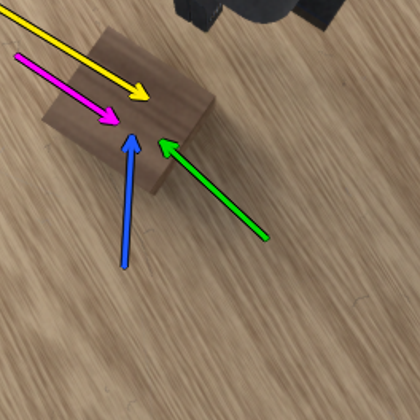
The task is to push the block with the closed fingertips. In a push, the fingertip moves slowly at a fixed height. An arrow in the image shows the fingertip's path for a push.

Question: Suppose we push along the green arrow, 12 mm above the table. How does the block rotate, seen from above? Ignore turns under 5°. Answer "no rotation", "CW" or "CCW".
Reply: no rotation
